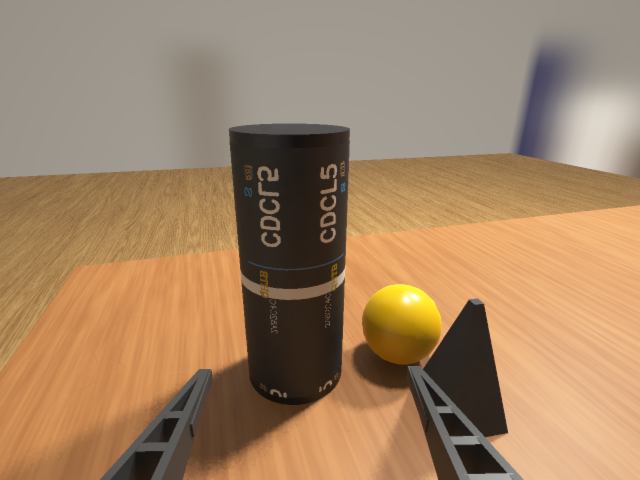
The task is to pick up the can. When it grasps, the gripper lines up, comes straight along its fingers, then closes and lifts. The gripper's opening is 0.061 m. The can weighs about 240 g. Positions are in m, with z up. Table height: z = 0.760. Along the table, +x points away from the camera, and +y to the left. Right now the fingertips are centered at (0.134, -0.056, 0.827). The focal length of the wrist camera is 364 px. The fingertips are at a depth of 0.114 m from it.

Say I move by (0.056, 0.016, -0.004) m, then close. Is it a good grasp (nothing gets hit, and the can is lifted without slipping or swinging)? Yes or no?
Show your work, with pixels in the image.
Open fingertips: (212, 292) and (345, 291)
Their height above the table: 0.063 m
Way in: clear.
The fingers overlap it by 0.005 m from their tips.
They only catch its edge, so the first finger pushes it aside.
Answer: No
